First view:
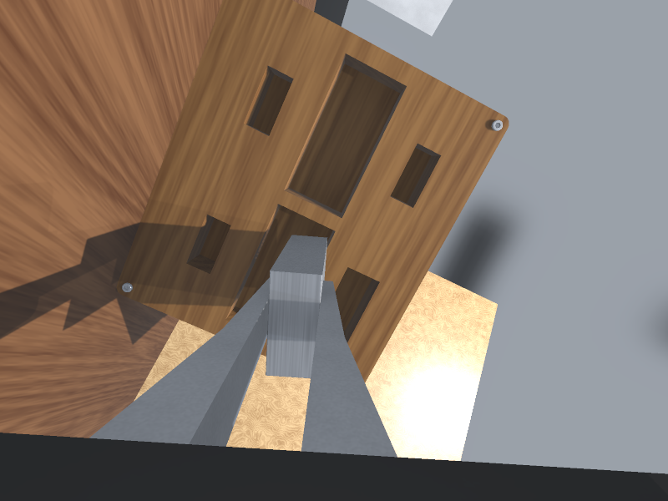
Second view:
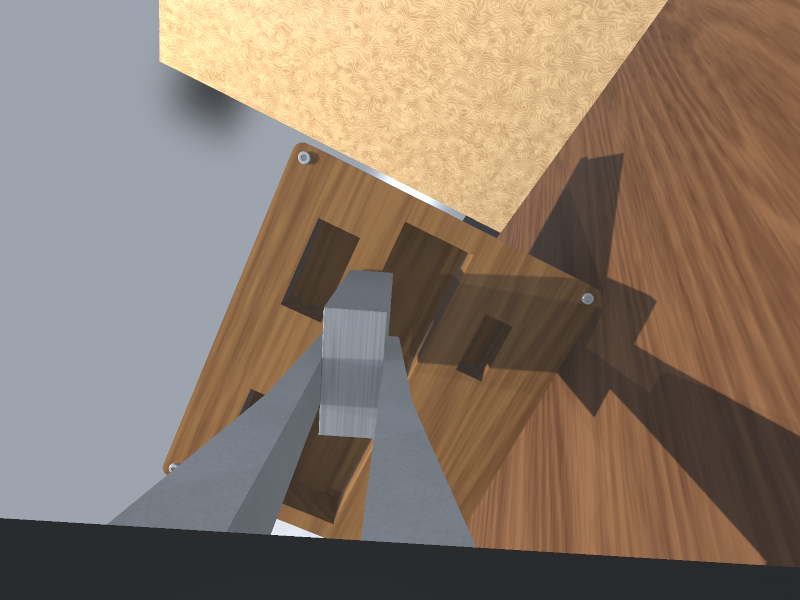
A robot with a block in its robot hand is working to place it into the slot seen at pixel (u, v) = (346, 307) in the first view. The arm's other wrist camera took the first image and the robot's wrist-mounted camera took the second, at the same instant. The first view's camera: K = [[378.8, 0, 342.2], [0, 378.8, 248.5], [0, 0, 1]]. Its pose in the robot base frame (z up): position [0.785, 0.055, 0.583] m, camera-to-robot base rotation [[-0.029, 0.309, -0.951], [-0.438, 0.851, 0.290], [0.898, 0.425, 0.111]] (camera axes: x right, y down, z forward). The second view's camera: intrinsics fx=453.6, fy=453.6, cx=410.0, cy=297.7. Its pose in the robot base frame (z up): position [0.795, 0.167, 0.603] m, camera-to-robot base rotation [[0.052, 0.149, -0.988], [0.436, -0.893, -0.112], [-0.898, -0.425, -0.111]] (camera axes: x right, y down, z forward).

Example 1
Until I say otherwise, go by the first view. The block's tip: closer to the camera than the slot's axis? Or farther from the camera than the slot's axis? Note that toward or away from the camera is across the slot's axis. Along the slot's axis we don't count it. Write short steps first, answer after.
The first view: tip at (307, 273), slot at (346, 307)
The second view: tip at (368, 316), slot at (319, 271)
Let g be the gap along the axis, d the offset away from the first view's camera, and s the offset to the right in the first view
s ≈ -22.0 mm
In the first view it looks -18.2 mm out along the axis: 0.38 g + 0.92 d + 0.13 s = -18.2
In the second view it looks -1.4 mm out along the axis: 0.25 g - 0.71 d + 0.65 s = -1.4
Solving: g = 2.0 mm, d = -17.5 mm
So: Closer
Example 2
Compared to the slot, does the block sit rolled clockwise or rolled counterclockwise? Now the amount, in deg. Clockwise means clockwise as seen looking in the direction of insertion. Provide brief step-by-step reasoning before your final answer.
Across its tip, its midline runs from (289, 272) to (324, 275)
Matched to the slot, that would run from (291, 266) to (323, 281)
So it's rolled about 21° counterclockwise
So: Counterclockwise, 21°
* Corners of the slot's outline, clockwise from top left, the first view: (347, 267), (379, 282), (345, 345), (314, 332)
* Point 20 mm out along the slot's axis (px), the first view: (347, 323)
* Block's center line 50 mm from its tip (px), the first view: (297, 311)
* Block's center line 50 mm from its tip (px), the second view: (356, 358)
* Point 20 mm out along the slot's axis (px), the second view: (310, 280)
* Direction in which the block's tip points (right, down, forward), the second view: [-0.01, -0.23, 0.97]
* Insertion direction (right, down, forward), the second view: [-0.01, -0.23, 0.97]
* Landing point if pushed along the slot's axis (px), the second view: (369, 315)
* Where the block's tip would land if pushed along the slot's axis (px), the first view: (307, 272)
